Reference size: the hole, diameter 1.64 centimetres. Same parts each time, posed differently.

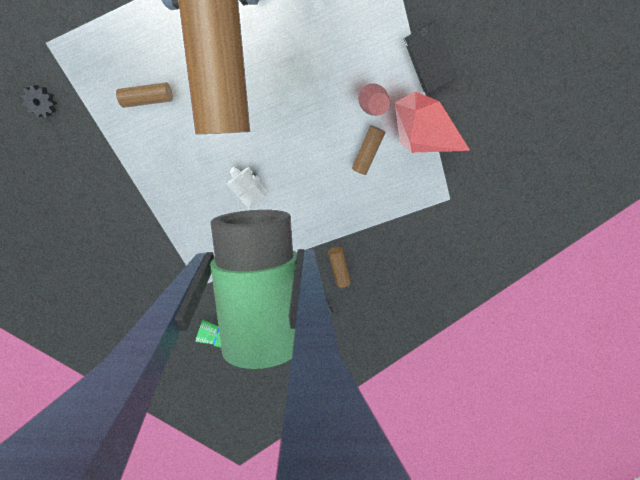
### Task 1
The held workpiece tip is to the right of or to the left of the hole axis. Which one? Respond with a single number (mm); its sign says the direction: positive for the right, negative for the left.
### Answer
-6
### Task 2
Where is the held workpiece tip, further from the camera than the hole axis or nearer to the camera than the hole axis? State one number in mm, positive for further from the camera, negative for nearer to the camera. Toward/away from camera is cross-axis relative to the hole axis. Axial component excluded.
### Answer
+4
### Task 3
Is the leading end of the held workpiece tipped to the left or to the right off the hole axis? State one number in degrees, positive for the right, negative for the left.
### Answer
0
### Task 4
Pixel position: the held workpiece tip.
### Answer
[223, 133]
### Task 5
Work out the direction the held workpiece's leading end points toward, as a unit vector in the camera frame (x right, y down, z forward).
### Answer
[0.05, 0.96, 0.27]
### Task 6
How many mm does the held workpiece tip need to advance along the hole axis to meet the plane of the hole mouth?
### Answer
25 mm

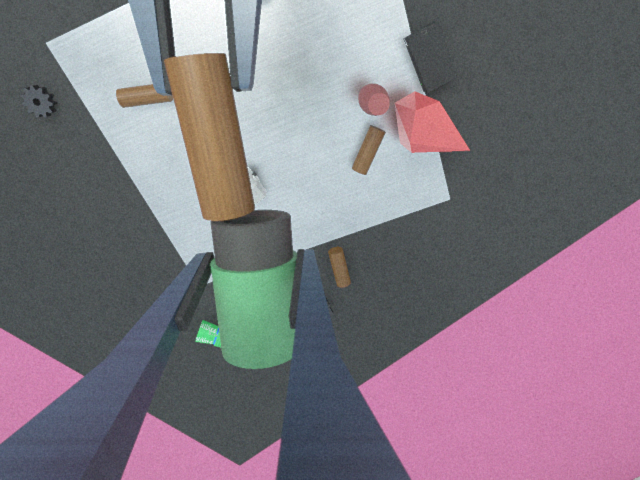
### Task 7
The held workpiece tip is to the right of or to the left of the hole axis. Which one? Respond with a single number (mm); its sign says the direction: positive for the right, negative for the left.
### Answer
-6
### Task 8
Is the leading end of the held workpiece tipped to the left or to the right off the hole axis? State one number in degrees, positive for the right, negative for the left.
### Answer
+5
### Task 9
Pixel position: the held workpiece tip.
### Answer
[229, 211]
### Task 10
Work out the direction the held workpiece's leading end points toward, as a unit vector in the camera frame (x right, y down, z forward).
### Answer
[0.12, 0.92, 0.37]
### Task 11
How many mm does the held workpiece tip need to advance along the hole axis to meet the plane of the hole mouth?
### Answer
2 mm

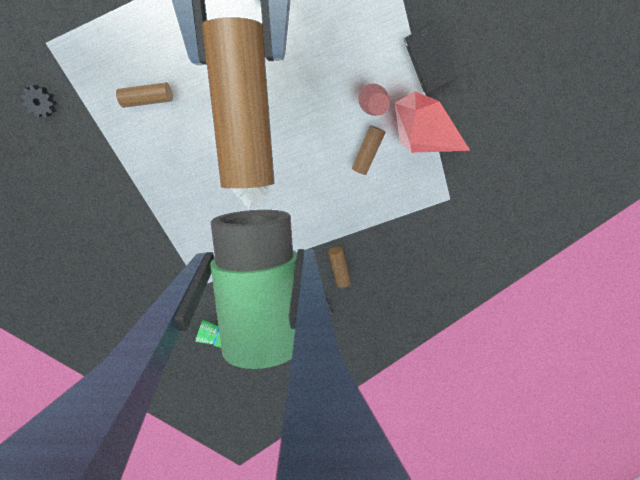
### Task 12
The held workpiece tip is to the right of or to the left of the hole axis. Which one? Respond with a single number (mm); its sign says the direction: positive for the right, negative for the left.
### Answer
0
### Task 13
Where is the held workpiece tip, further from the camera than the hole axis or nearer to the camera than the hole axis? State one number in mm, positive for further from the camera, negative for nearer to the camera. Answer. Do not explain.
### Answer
0
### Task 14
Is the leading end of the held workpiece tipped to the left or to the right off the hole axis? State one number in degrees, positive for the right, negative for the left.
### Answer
0
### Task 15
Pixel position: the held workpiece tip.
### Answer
[248, 184]
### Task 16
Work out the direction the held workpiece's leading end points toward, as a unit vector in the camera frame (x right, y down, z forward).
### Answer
[0.05, 0.96, 0.27]
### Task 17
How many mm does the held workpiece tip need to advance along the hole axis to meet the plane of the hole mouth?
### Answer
10 mm

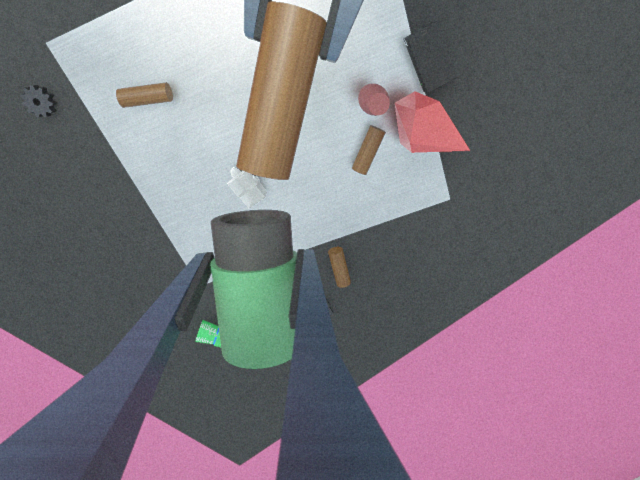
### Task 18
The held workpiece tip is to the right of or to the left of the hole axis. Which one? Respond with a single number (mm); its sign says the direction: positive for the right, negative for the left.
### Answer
+5
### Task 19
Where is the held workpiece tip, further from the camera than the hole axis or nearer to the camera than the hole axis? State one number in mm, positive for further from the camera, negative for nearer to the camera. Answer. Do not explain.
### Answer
-1
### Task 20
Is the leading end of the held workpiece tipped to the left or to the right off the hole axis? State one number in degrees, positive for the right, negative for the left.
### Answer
-17
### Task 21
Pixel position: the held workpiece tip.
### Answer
[263, 172]
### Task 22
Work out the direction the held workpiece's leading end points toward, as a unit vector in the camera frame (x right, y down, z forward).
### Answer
[-0.25, 0.92, 0.30]
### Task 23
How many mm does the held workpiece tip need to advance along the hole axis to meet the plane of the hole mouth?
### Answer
14 mm

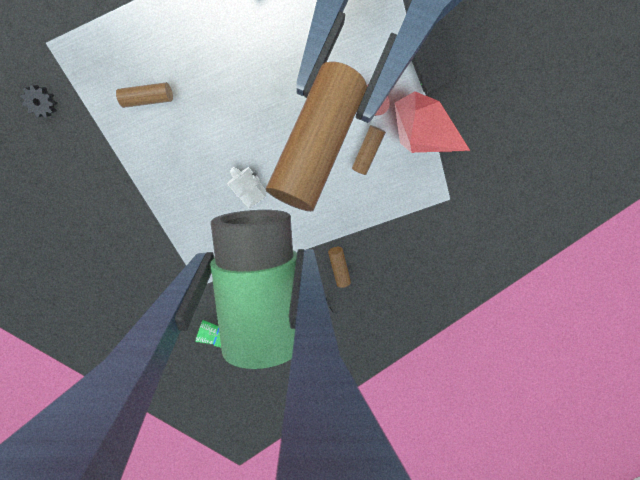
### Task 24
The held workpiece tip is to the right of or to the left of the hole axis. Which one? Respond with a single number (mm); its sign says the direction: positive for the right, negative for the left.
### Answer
+12
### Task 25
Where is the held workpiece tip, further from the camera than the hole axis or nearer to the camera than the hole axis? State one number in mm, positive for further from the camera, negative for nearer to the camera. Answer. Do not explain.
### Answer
-2
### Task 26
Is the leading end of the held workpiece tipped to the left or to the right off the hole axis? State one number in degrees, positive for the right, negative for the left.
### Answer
-28
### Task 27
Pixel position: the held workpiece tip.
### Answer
[289, 200]
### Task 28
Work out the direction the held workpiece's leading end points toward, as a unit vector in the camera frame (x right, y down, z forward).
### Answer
[-0.39, 0.91, -0.14]
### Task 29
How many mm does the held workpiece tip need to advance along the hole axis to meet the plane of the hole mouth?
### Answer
5 mm

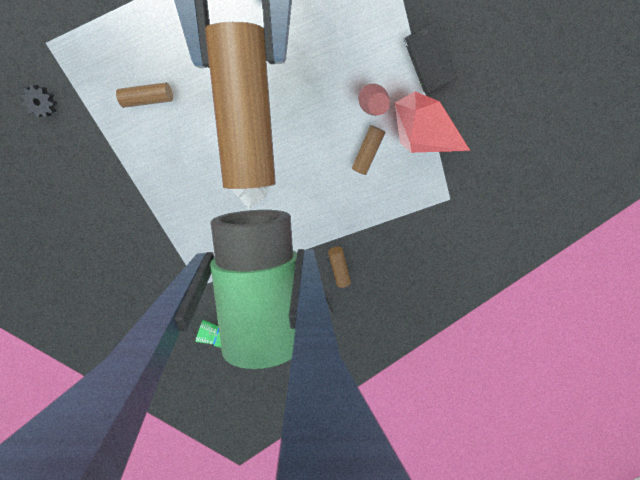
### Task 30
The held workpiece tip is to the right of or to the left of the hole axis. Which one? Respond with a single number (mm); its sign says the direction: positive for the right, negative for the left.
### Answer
0
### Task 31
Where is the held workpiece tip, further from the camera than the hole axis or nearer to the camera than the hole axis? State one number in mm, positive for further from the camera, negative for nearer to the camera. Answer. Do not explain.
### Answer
+2
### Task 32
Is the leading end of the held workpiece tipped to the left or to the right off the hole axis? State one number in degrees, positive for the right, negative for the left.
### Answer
0
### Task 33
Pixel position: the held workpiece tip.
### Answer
[249, 185]
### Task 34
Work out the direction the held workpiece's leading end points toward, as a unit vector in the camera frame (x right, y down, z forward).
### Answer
[0.05, 0.96, 0.26]
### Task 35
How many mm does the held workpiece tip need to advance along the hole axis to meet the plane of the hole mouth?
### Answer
10 mm

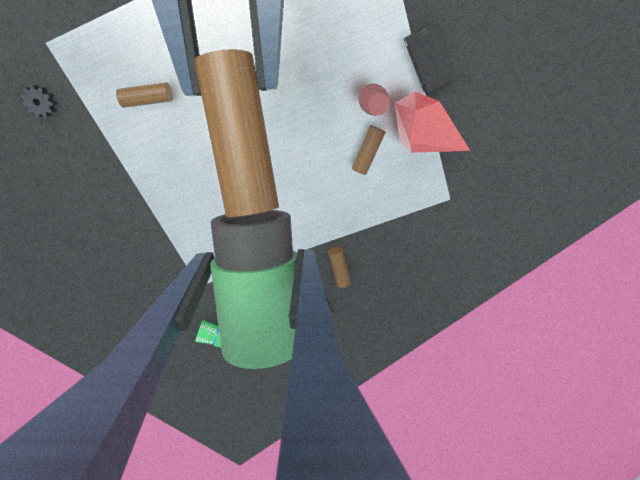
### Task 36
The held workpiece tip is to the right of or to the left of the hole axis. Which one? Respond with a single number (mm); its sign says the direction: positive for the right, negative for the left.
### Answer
+1
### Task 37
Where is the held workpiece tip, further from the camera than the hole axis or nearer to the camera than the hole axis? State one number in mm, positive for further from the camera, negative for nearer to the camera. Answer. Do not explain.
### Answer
-3
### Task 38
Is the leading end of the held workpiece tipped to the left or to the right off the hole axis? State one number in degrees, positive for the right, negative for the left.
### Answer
+5
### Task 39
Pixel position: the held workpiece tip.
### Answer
[252, 211]
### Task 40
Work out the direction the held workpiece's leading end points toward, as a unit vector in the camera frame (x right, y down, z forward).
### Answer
[0.15, 0.97, 0.19]
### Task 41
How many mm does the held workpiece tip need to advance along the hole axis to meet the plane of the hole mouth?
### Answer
2 mm

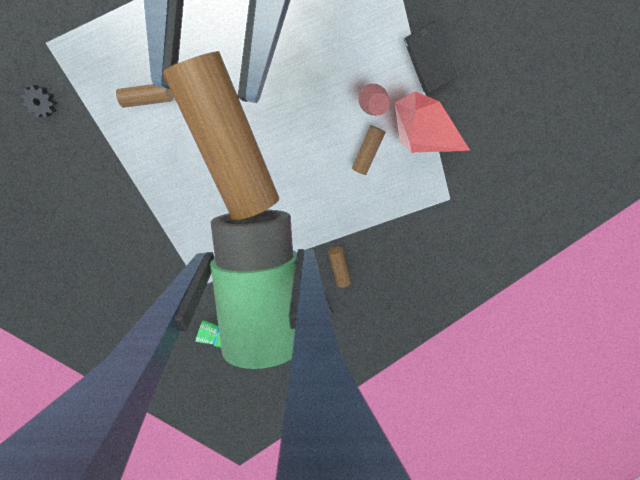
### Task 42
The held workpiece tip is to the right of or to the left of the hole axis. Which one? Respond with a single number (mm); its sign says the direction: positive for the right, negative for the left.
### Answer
+2
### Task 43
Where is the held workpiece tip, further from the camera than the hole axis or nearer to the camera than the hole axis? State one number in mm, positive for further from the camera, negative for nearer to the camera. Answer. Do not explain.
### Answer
+1
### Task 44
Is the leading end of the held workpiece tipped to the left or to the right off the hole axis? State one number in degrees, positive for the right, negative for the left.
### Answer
+18
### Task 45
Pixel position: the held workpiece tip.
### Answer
[255, 207]
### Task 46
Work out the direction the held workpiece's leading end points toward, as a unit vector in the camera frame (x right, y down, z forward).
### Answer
[0.33, 0.86, 0.39]
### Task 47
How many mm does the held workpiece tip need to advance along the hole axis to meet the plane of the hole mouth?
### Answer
3 mm
